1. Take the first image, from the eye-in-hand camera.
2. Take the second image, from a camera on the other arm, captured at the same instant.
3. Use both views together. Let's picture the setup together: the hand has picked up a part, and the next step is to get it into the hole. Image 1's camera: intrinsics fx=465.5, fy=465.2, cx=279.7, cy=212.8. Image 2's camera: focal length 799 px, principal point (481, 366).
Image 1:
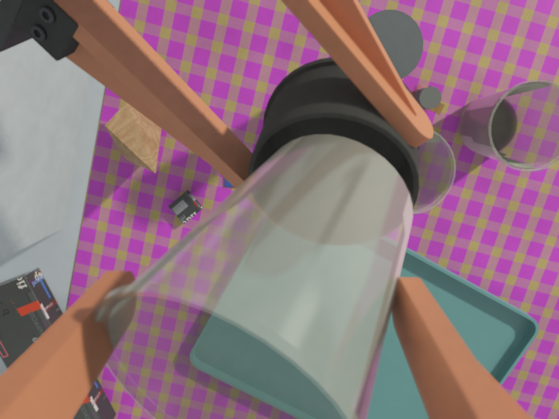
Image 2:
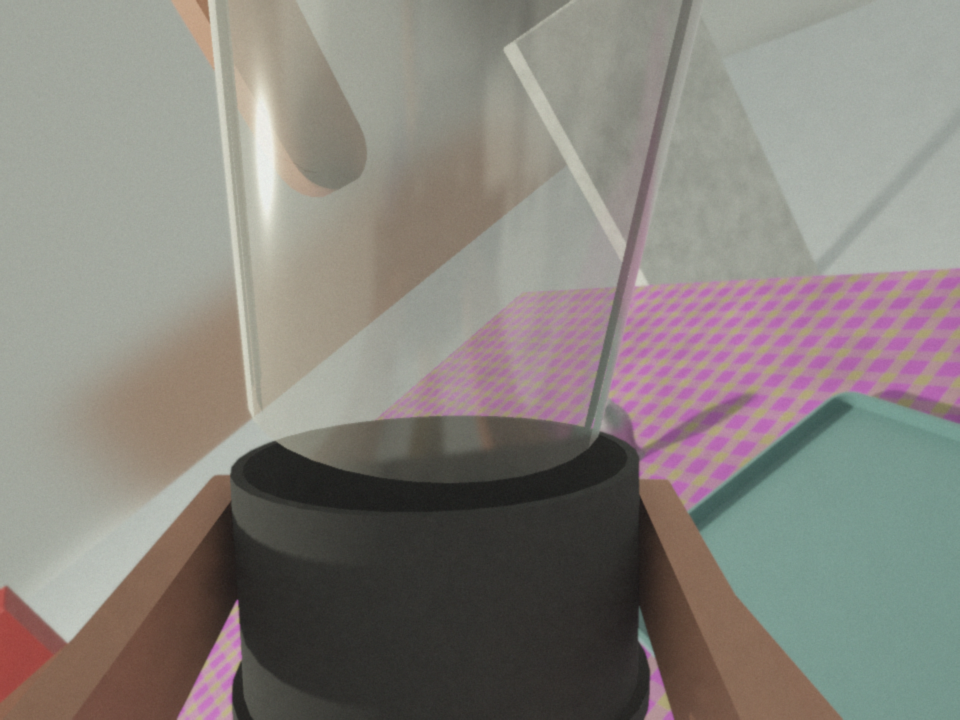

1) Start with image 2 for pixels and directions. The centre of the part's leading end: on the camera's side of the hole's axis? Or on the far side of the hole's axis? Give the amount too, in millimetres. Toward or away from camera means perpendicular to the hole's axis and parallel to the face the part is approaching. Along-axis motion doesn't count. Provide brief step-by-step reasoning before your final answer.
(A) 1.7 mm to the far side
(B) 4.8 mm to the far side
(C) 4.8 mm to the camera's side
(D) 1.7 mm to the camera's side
Image 2: leading end at (428, 398), hole at (437, 453)
Image 1: leading end at (334, 204), hole at (330, 187)
Let g be the gap along the axis, d the offset away from image 2's camera, and s the offset to the right in image 2
s ≈ -1.0 mm
In image 2 it looks 7.3 mm out along the axis: 0.97 g + 0.24 d = 7.3
In image 1 it looks 2.0 mm across the axis (right is positive): 0.82 d - 0.57 s = 2.0
Solving: g = 7.1 mm, d = 1.7 mm
Answer: A

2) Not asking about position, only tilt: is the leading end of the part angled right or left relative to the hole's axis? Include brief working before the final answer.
Leading end at (428, 398)
30 mm back along its center line: (444, 166)
If it were straight, that would be at (421, 165)
The difference has a component of 23.1 px right
At about 8.13 px/mm, that's 23.1 / 8.13 = 2.8 mm
Its tail end leans asin(2.8 / 30) = 5° that way, so its leading end points left
Answer: Left

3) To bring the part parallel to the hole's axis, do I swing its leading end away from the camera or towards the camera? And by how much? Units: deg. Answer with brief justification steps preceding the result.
If it were straight, the part would be seen about 80° from end-on
It's seen about 67° from end-on
Its tail end leans 80 - 67 = 13° towards the camera, so its leading end points away from the camera
Answer: Towards, 13°

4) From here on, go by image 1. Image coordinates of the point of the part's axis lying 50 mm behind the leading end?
(258, 332)

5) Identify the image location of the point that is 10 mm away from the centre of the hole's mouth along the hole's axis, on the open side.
(326, 208)

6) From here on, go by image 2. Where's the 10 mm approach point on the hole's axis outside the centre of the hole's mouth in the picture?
(435, 378)

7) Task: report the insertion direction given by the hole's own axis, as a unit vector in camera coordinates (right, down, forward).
[0.02, 0.99, 0.13]

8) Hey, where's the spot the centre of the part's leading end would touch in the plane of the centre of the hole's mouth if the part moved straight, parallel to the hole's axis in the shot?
(429, 450)

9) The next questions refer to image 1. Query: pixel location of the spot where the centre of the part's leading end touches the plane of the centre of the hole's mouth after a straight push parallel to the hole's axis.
(336, 188)

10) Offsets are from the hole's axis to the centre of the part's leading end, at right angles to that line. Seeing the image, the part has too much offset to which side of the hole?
The right

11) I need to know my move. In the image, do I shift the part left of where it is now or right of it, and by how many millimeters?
Left of it, 2.0 mm

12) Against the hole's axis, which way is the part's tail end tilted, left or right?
Left

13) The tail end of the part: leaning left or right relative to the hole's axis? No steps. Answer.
Left
